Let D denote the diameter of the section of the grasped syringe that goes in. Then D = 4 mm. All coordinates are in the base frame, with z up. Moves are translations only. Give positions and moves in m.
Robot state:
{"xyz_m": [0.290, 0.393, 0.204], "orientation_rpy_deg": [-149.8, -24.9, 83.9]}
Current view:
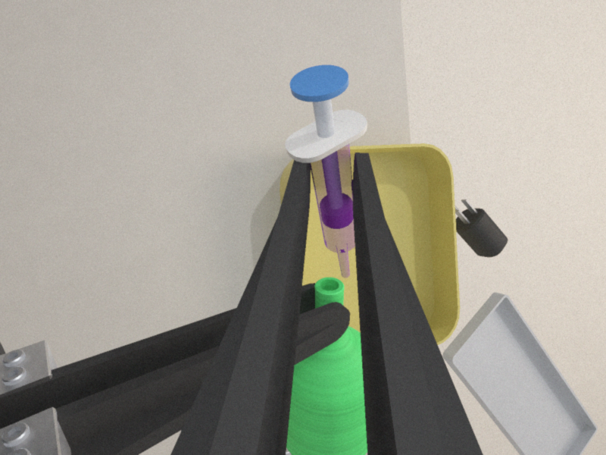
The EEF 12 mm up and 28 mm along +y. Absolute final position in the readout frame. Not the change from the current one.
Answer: [0.290, 0.421, 0.216]

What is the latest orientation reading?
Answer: [-149.8, -24.9, 83.9]
